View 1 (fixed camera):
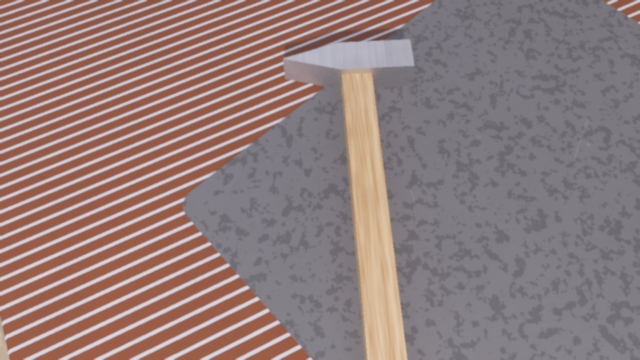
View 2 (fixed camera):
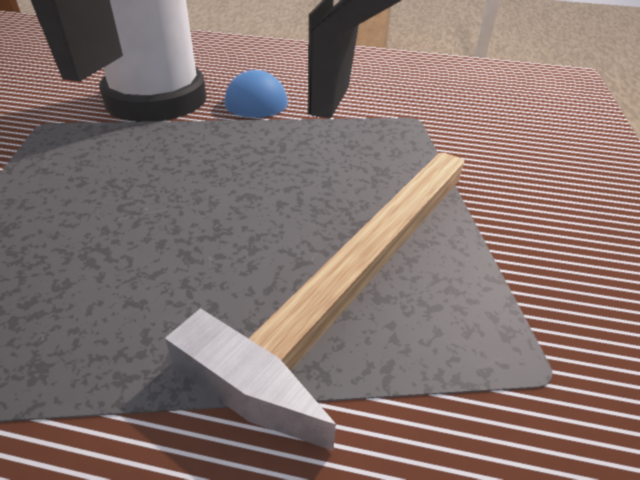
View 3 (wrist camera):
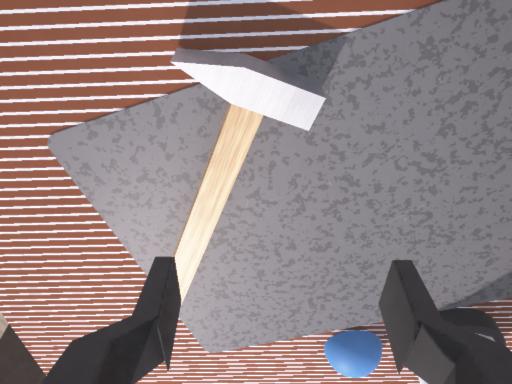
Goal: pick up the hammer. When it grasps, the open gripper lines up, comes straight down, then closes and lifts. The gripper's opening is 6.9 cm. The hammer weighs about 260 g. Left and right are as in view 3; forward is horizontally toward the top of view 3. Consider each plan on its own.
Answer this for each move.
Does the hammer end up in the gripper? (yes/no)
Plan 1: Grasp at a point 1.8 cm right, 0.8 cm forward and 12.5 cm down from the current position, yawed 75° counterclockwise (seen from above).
yes
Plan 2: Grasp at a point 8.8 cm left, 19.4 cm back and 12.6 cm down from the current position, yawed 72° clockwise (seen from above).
no
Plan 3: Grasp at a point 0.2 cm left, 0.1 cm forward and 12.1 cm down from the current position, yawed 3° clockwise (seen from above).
yes
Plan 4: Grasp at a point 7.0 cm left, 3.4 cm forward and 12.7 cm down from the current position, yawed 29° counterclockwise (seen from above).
no
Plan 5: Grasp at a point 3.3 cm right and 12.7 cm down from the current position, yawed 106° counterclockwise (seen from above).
no
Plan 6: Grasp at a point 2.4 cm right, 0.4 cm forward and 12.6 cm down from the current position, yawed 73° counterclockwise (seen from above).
yes
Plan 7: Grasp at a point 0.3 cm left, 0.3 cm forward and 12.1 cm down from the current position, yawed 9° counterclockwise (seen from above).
yes
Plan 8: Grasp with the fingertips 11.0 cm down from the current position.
no
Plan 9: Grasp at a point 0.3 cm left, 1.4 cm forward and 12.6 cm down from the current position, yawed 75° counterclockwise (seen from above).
no
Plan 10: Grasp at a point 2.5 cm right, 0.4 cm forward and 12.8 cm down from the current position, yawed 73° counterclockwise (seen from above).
yes
